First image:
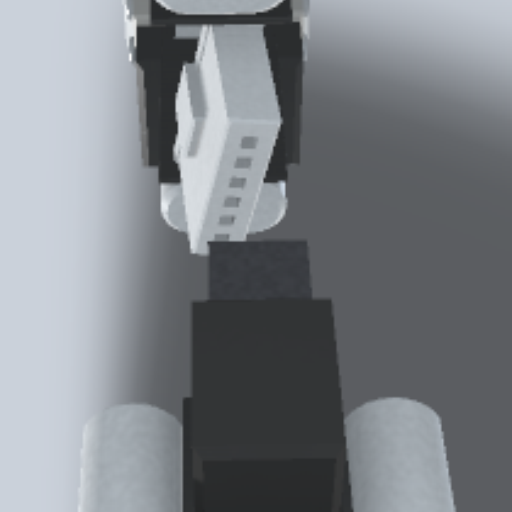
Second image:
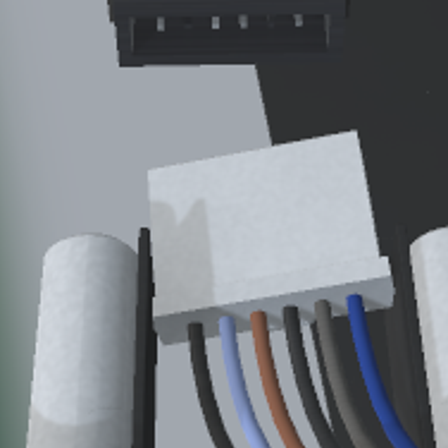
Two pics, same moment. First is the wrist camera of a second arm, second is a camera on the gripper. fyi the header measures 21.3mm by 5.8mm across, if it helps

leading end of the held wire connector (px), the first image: (234, 192)
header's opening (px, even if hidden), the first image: (256, 327)
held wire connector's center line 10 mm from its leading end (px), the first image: (223, 124)
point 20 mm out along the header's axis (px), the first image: (249, 183)
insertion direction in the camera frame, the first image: [0.01, 0.69, -0.72]
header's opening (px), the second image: (229, 35)
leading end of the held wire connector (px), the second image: (255, 163)
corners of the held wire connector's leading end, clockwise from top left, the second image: (147, 167), (356, 128), (362, 158), (160, 196)
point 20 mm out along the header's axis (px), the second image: (233, 181)
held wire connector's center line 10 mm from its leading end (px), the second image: (266, 250)
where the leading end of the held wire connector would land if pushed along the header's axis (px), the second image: (251, 45)
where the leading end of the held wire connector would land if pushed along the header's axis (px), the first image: (239, 312)
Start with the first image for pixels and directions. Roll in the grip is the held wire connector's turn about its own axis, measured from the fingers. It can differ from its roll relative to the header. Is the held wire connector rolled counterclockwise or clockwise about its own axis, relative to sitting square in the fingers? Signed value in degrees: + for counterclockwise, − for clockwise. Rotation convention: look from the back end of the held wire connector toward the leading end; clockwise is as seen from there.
11
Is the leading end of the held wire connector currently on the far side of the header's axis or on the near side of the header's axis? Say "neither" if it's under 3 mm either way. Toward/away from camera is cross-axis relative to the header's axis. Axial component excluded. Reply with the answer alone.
neither
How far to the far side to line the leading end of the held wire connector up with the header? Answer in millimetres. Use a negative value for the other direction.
2
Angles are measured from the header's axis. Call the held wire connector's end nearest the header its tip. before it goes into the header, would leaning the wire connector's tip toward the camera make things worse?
no
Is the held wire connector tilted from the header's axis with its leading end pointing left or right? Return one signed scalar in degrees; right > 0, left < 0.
6
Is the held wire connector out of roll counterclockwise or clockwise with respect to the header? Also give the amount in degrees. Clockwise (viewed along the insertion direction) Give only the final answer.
11° counterclockwise
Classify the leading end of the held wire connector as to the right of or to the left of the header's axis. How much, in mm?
2 mm left
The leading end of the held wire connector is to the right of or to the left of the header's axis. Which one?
left
